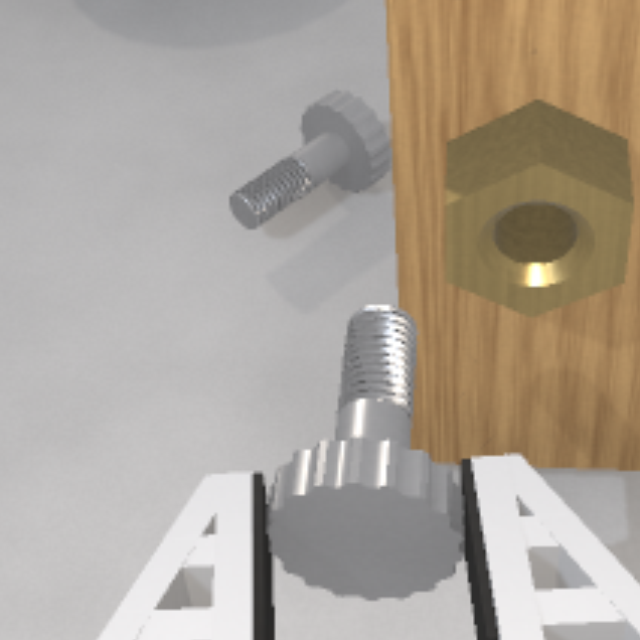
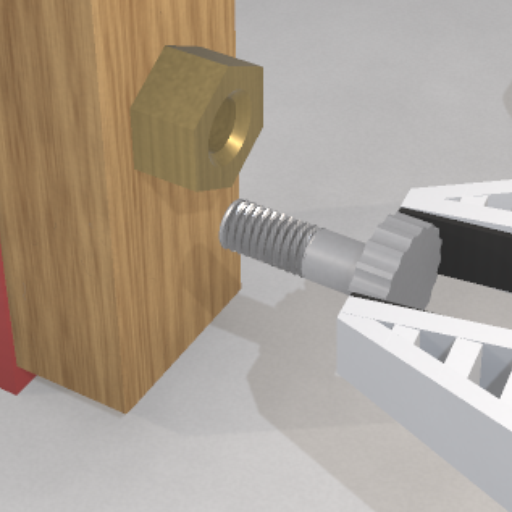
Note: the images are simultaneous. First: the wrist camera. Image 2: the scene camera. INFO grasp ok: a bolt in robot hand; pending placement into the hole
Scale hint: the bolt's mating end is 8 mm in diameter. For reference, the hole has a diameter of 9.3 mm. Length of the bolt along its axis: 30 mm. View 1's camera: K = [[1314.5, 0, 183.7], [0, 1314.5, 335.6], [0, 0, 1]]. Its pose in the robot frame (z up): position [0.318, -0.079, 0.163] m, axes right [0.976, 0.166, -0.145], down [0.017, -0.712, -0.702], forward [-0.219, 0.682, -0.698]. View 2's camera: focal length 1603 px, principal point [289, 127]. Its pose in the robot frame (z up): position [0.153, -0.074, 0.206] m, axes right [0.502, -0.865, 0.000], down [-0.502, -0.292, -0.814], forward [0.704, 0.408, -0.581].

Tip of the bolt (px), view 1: [382, 327]
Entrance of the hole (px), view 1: [535, 244]
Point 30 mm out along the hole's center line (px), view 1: [540, 450]
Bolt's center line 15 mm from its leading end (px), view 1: [373, 430]
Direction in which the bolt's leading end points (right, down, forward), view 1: [0.17, -0.71, 0.68]
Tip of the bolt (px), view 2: [232, 222]
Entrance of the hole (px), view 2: [230, 128]
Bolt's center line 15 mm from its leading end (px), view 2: [321, 255]
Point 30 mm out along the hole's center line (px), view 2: [402, 187]
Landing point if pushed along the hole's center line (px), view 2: [172, 200]
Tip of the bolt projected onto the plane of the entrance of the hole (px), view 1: [388, 264]
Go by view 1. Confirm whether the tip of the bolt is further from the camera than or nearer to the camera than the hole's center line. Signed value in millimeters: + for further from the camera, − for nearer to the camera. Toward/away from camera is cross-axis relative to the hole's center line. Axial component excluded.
+3.4
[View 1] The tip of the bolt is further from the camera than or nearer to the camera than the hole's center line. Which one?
Further
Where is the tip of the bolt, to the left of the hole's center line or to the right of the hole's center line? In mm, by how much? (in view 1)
16.5 mm left
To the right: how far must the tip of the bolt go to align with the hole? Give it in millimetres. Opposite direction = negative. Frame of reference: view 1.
+16.5
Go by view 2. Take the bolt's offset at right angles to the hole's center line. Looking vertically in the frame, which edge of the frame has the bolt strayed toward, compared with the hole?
The bottom edge
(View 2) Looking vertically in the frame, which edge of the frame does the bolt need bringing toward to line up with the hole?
The top edge
